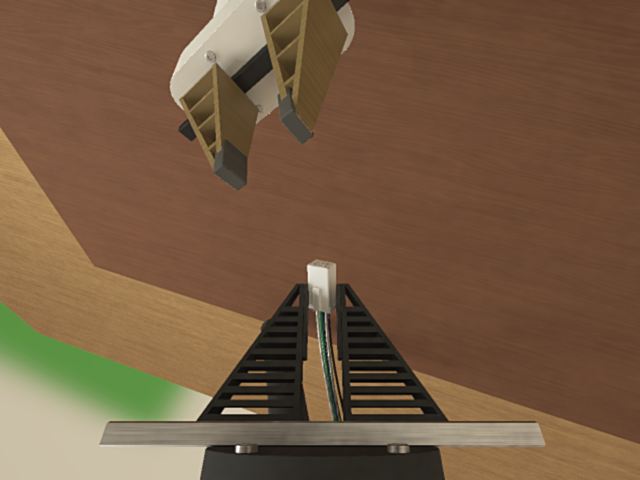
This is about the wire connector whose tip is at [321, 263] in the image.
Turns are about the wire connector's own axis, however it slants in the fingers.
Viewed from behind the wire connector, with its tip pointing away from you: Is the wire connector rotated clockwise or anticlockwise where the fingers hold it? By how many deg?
31 degrees anticlockwise
